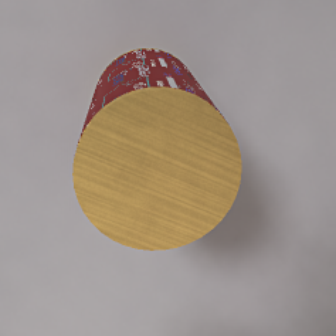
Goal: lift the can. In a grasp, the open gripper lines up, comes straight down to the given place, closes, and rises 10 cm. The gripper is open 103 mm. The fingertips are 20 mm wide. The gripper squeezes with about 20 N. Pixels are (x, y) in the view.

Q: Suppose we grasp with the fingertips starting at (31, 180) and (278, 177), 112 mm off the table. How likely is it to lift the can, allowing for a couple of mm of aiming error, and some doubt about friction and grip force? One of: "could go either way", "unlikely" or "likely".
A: likely
